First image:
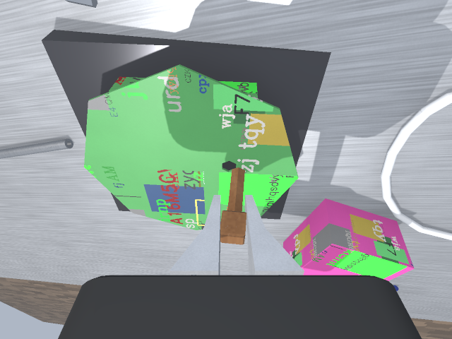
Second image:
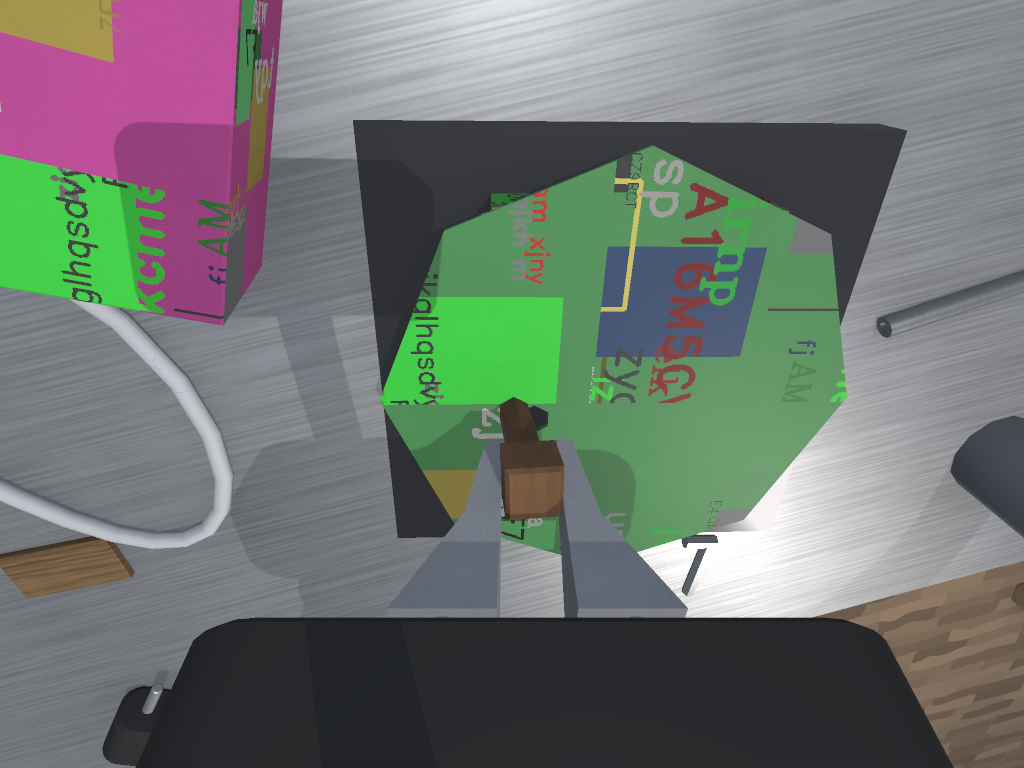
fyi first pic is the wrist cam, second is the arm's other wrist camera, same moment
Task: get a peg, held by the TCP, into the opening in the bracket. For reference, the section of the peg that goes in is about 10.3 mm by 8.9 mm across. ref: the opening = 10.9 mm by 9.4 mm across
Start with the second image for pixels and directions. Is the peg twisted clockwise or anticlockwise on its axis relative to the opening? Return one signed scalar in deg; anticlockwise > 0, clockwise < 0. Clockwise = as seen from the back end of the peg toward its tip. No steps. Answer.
1

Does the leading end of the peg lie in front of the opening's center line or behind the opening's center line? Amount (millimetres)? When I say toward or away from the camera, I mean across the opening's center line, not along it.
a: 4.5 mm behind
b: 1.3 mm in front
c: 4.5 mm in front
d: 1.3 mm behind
c

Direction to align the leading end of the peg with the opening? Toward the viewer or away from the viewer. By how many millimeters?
away, 4.5 mm

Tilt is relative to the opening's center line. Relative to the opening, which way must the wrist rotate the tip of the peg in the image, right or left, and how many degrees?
Right, 4 degrees

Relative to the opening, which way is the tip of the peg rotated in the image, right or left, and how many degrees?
Left, 4 degrees

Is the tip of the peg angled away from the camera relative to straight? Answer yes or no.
yes
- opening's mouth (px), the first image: (229,166)
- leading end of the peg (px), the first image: (238,171)
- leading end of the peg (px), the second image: (513,411)
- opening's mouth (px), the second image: (533,419)
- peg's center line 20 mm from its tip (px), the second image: (521,440)
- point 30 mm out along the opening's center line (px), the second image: (542,479)
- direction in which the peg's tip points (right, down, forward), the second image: [-0.10, -0.37, 0.92]
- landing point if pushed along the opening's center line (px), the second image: (513,410)
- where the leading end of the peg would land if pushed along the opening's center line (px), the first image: (238,170)
